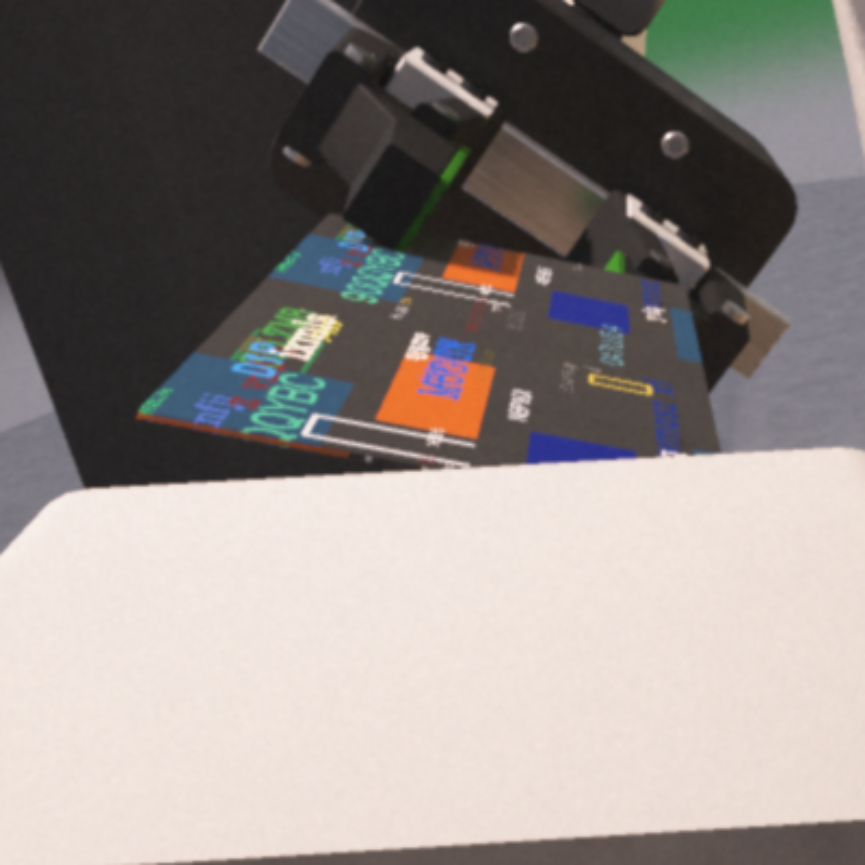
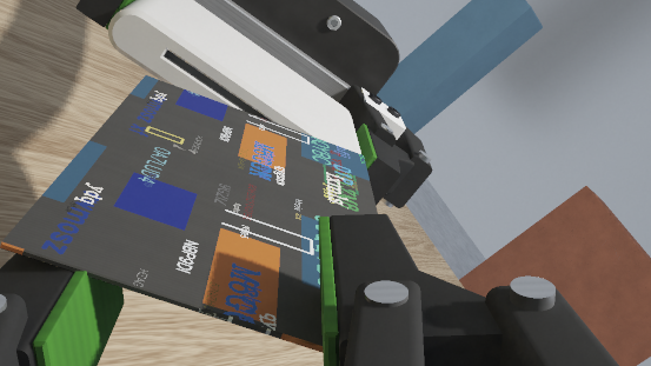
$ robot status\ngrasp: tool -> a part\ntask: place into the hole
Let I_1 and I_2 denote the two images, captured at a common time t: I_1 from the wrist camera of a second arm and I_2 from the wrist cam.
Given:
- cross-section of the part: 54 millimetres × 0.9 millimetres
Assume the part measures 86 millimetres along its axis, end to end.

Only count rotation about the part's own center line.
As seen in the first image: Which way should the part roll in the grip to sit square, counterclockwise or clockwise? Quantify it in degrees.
clockwise, 23 deg
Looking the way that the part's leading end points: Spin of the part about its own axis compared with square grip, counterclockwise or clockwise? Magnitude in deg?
clockwise, 23 deg
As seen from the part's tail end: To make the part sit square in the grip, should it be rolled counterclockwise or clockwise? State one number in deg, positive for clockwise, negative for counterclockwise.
-23
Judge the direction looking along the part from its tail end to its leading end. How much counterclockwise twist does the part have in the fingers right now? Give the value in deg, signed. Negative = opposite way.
-23
